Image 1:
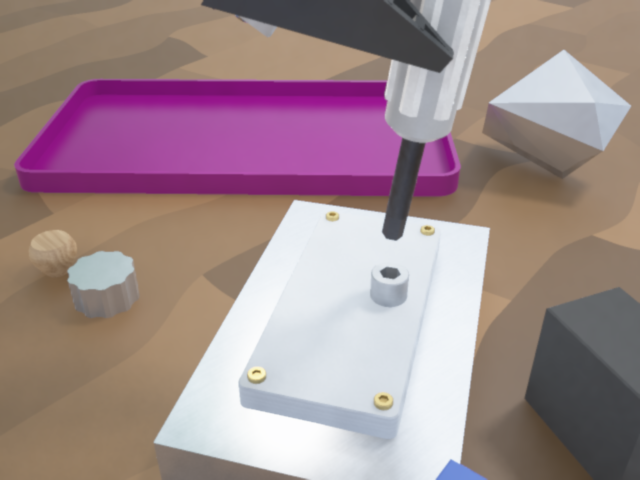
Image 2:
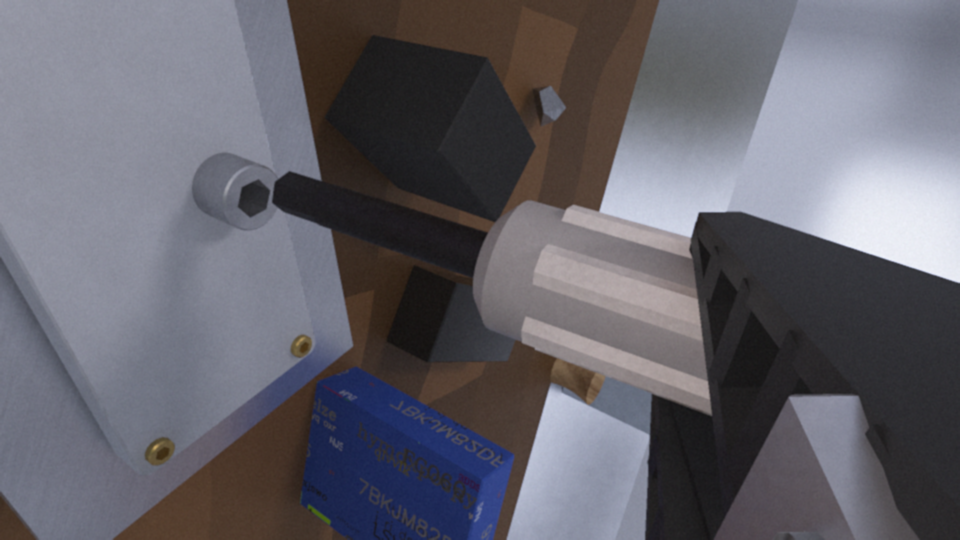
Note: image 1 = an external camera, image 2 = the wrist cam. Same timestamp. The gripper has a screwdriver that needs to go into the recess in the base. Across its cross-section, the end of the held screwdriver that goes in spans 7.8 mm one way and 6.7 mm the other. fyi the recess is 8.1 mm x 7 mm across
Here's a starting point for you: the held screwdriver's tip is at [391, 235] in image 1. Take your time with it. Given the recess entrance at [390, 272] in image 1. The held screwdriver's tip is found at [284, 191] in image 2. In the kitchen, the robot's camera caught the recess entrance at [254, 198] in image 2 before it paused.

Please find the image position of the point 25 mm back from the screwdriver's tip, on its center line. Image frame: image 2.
[398, 228]
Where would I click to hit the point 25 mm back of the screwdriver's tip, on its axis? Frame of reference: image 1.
[405, 177]
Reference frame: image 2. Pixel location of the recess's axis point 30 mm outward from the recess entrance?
[362, 244]
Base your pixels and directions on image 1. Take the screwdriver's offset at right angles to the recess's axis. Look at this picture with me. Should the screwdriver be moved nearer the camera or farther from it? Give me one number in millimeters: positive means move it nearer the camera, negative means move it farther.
+6.0 mm
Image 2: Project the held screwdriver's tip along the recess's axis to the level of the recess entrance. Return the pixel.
[242, 174]
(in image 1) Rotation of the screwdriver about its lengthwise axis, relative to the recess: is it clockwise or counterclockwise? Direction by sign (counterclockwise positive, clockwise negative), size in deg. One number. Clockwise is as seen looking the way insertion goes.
+5
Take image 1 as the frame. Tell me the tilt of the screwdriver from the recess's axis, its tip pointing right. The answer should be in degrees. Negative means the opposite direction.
-7
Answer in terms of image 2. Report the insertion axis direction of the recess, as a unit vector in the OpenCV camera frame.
[-0.82, -0.33, 0.48]
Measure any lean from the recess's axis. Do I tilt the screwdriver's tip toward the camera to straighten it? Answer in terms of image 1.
Yes.
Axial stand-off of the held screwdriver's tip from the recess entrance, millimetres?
12.3 mm
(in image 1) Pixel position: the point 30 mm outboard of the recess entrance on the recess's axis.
[395, 201]
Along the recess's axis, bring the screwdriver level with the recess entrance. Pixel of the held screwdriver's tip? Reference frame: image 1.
[390, 262]
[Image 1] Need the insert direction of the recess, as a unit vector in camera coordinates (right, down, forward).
[0.00, 0.82, 0.57]
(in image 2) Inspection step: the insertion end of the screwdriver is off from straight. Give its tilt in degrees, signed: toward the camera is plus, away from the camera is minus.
8°
